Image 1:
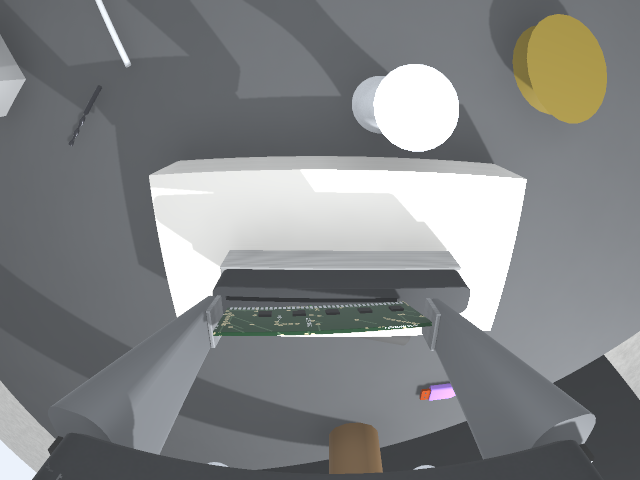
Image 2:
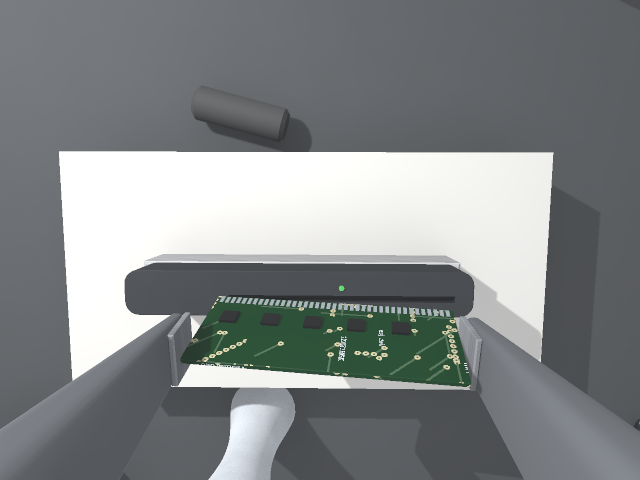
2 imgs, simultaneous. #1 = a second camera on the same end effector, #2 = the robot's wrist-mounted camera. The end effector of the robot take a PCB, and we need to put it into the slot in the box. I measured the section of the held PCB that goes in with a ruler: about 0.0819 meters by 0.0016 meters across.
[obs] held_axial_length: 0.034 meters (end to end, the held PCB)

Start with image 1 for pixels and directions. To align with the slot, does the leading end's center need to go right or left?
Left

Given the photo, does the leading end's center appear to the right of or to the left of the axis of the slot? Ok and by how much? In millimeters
Right, 3.5 mm

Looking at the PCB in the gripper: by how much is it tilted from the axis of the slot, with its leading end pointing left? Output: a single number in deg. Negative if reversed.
+6

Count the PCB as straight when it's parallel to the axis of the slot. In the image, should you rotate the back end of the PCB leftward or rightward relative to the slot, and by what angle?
Leftward, 6°

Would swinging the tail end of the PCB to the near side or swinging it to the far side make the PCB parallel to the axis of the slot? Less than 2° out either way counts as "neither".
Far side

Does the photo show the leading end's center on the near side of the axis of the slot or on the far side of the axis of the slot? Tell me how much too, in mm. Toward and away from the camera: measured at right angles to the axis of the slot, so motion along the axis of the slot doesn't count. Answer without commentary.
Near side, 0.6 mm

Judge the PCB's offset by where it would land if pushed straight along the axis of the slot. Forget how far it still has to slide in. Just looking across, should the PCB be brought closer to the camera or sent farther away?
farther away
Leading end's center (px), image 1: (317, 307)
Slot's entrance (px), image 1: (310, 300)
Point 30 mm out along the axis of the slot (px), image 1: (307, 341)
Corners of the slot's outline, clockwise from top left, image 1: (227, 296), (394, 297), (394, 302), (228, 300)
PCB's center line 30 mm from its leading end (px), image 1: (325, 328)
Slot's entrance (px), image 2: (341, 298)
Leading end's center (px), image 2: (332, 304)
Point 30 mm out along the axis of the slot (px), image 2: (345, 323)
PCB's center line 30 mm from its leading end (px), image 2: (320, 363)
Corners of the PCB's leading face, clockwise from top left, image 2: (224, 295), (447, 309), (446, 313), (224, 299)
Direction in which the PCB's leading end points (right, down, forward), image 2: [0.13, -0.43, 0.89]
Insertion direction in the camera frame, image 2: [0.01, -0.10, 0.99]
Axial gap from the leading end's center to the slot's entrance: 6.4 mm
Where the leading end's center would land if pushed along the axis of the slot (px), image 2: (331, 300)
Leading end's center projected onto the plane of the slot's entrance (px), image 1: (317, 299)

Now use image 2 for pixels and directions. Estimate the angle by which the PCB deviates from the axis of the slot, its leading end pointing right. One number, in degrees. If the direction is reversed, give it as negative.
+7

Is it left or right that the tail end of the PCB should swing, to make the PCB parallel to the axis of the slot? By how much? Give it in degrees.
Right, 7°
